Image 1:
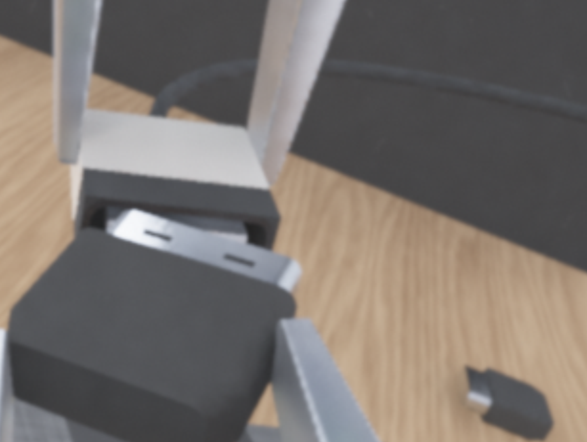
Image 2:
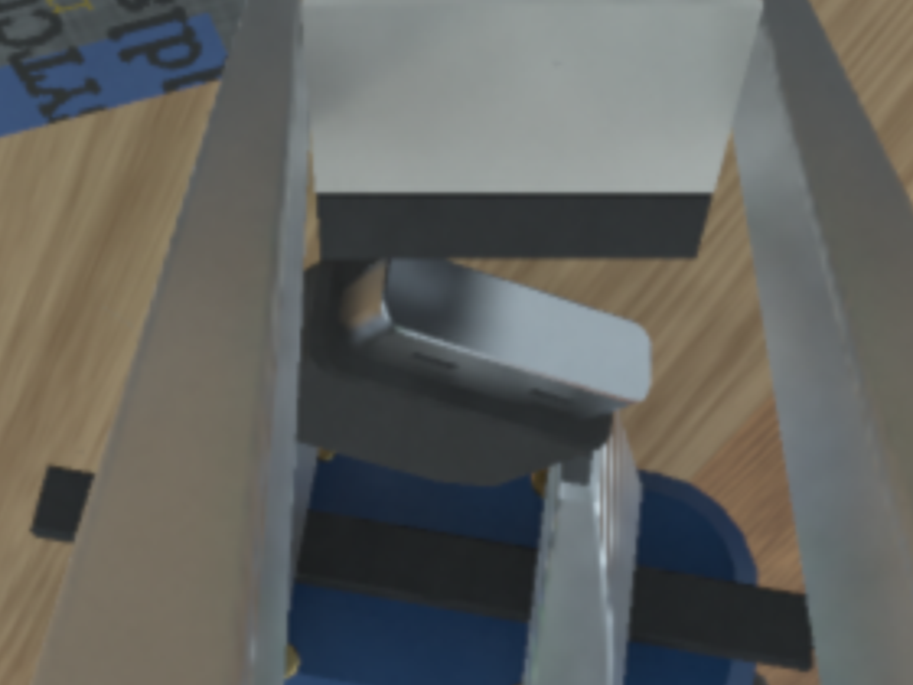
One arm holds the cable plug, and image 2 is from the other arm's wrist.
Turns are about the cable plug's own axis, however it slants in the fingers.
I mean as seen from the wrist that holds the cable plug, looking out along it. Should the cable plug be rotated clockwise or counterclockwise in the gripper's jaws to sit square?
Counterclockwise
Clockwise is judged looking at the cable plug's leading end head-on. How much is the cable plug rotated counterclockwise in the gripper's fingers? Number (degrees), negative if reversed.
2.5
